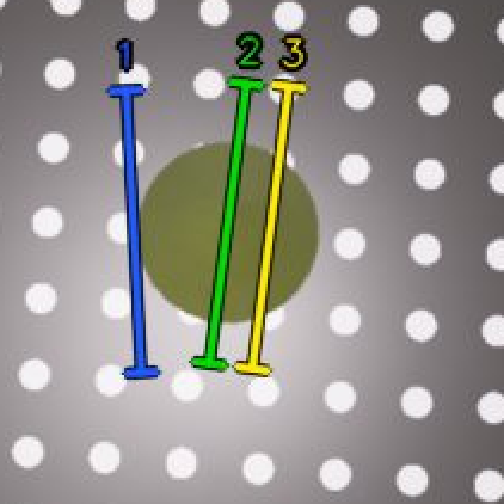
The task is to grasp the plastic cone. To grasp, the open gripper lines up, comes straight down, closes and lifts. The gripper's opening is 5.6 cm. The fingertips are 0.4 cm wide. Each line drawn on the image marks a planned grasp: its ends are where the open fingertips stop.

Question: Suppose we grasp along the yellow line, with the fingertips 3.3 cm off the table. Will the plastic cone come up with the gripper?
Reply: No.
